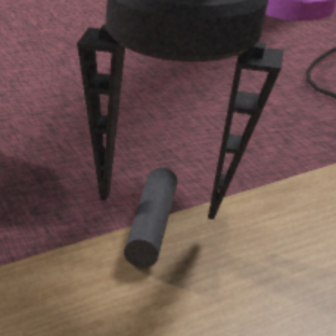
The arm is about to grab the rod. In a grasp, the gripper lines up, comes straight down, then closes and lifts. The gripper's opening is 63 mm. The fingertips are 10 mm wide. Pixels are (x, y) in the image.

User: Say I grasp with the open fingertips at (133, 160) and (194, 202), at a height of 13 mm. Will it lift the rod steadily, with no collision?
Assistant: No.
